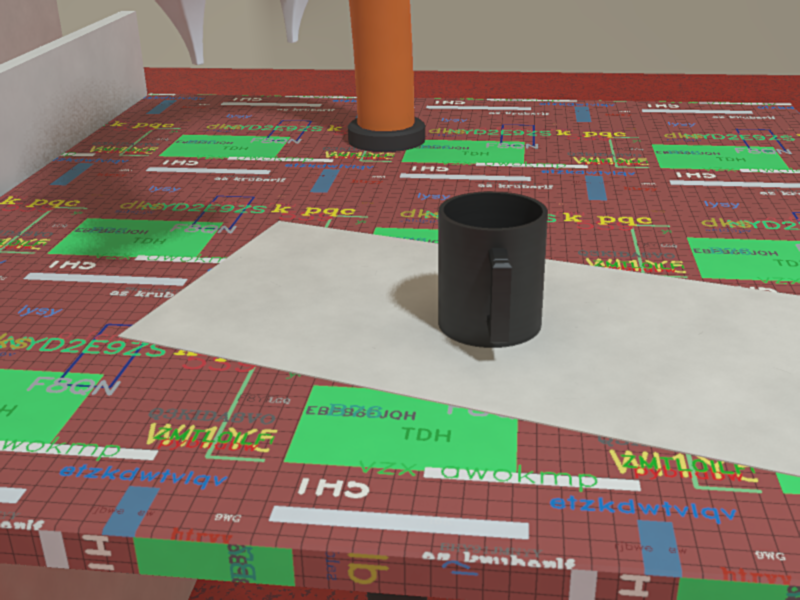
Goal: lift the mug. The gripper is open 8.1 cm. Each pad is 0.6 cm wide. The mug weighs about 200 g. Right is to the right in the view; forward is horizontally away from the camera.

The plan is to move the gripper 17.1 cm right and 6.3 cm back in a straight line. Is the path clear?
Yes.
